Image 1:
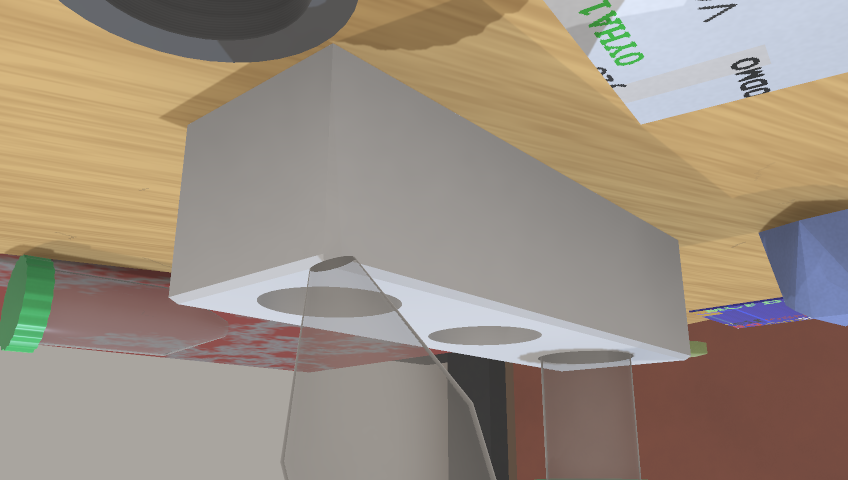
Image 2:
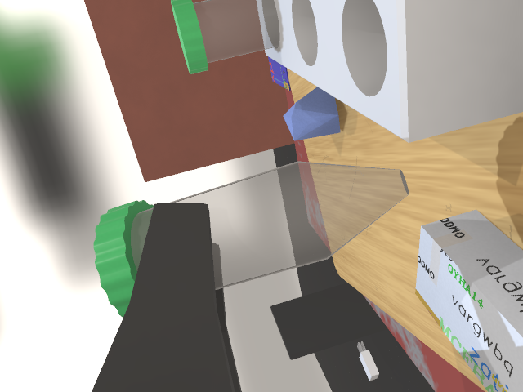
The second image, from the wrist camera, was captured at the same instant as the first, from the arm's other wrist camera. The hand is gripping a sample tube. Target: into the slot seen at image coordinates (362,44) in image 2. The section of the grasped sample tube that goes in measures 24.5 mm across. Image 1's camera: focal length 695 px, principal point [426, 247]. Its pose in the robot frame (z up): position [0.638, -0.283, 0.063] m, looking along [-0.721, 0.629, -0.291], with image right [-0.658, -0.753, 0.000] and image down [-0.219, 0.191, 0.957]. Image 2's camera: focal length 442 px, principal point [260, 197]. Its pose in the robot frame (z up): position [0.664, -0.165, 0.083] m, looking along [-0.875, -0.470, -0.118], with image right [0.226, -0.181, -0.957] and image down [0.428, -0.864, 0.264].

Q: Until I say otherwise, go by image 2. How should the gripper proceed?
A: Swing the sample tube's tail end 4° toward the top of the picture and 17° toward the viewer, pivoting on its tip. Shift the sample tube 34.3 mm toward the top of the picture and 12.1 mm away from the viewer. Then guide it straight in.
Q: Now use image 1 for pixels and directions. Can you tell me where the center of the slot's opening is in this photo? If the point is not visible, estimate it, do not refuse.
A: [330, 303]
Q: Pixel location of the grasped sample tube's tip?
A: [332, 263]
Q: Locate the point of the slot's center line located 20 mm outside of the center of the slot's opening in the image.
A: [325, 417]
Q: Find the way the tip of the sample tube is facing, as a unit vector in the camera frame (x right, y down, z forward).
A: [-0.29, -0.94, 0.21]
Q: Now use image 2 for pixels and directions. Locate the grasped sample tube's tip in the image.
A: [404, 182]
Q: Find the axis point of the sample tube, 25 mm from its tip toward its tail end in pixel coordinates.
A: [301, 213]
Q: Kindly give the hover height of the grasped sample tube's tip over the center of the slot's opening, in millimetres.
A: 2.6
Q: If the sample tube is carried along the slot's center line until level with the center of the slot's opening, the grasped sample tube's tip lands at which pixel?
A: [414, 179]
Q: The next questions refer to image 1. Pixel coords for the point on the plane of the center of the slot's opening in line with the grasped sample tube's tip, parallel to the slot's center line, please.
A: [333, 244]
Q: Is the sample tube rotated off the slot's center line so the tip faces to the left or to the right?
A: left
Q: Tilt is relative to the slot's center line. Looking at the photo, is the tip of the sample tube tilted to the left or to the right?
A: To the left.
